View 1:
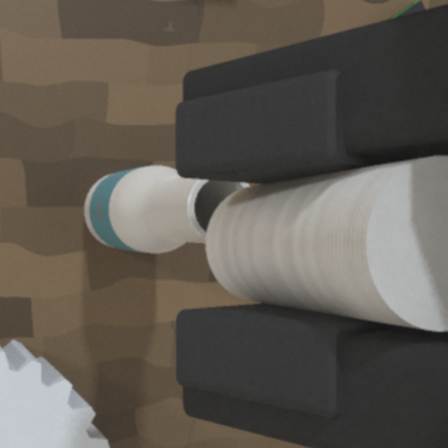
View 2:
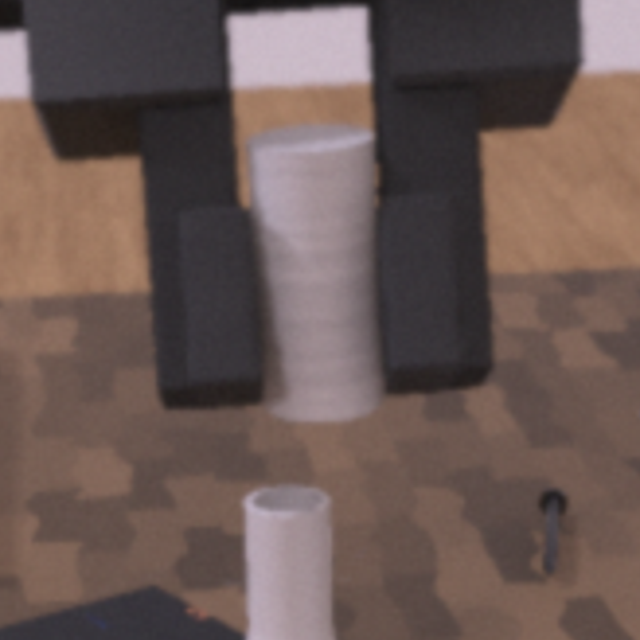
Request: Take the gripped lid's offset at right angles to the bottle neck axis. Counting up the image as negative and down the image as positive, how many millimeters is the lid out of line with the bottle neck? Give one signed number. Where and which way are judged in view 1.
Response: +4.5 mm
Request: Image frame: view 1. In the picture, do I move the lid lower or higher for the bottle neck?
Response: Move it higher in the picture.
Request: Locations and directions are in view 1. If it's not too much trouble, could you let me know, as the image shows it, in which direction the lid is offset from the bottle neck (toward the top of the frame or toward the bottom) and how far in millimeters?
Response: Toward the bottom of the frame, 4.5 mm
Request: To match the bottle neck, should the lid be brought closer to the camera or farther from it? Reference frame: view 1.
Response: Farther
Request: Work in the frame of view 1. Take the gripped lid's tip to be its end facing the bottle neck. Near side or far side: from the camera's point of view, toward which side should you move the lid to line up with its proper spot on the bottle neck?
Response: Far side
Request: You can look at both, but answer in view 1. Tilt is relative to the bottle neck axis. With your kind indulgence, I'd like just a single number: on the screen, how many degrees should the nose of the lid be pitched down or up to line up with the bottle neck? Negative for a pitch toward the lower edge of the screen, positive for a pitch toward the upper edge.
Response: +2°
